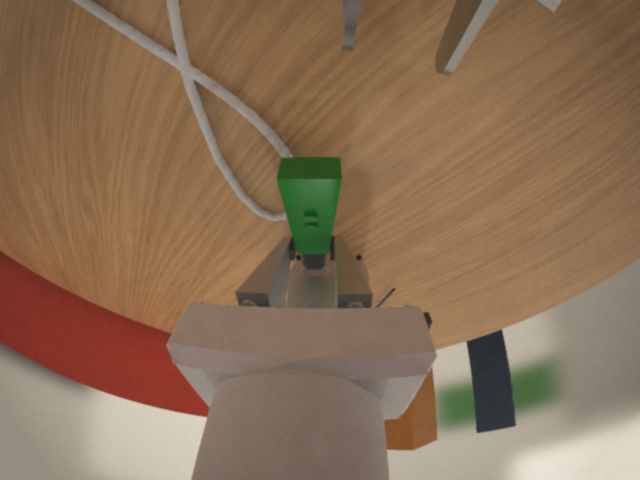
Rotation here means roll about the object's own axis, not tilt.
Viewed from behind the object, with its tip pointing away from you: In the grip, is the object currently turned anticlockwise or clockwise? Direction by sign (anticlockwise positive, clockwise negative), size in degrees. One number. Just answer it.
0
